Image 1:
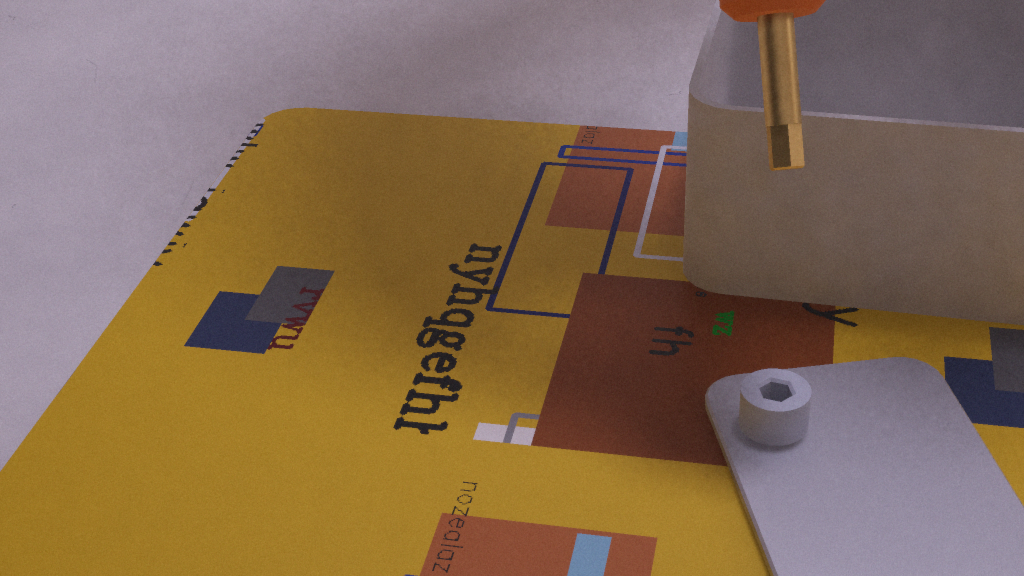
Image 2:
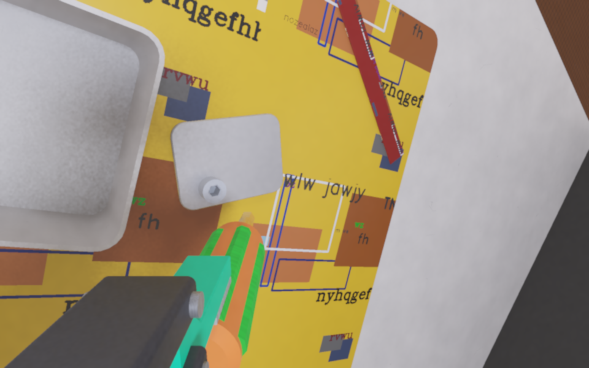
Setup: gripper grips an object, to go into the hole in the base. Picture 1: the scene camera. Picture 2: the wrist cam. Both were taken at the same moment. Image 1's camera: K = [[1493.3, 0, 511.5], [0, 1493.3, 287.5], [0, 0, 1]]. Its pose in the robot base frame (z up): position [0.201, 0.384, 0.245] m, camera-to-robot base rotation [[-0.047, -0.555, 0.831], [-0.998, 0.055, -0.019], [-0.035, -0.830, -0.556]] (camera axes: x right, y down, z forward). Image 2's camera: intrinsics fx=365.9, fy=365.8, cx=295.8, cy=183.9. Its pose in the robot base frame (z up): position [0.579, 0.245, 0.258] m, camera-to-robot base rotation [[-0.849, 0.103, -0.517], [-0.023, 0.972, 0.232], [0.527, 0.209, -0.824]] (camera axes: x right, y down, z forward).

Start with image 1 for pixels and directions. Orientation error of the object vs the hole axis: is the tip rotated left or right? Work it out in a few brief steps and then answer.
Tip at (787, 169)
30 mm back along its center line: (776, 37)
If it were straight, that would be at (796, 48)
The difference has a component of 21.0 px left
At about 4.57 px/mm, that's 21.0 / 4.57 = 4.6 mm
Its rear end leans asin(4.6 / 30) = 9° that way, so its tip points right
=> right
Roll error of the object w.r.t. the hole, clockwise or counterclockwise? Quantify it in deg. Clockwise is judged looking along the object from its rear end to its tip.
3° clockwise
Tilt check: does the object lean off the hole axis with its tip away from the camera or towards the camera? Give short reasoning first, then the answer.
If it were straight, the object would be seen about 61° from end-on
It's seen about 92° from end-on
Its rear end leans 92 - 61 = 31° away from the camera, so its tip points towards the camera
=> towards
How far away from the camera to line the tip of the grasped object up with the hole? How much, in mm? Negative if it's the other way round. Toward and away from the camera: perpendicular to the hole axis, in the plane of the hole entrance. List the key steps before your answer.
Image 1: tip at (787, 169), hole at (775, 389)
Image 2: tip at (247, 217), hole at (214, 191)
Let g be the gap along the axis, d the offset away from image 1's camera, and s the offset to the right in image 1
s ≈ -1.5 mm
In image 1 it looks 50.2 mm out along the axis: 0.79 g + 0.61 d = 50.2
In image 2 it looks 23.6 mm out along the axis: 0.4 g - 0.83 d - 0.38 s = 23.6
Solving: g = 61.9 mm, d = 2.1 mm
=> -2.1
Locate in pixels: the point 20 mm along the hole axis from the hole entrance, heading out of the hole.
(781, 324)
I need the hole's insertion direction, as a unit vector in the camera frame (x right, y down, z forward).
[0.03, 0.83, 0.56]
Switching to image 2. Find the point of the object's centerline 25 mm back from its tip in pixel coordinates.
(241, 234)
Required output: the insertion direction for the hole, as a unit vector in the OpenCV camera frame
[-0.53, -0.21, 0.82]
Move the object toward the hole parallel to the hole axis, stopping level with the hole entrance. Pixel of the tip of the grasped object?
(211, 192)
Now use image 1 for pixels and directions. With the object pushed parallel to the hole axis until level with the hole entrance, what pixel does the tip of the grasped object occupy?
(770, 383)
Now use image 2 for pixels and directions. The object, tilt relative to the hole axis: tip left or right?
right
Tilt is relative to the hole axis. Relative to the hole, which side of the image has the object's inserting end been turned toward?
Right
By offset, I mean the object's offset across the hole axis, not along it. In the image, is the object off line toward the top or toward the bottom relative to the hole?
Toward the bottom
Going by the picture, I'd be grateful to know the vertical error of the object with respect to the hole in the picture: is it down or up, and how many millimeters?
Down, 0.8 mm
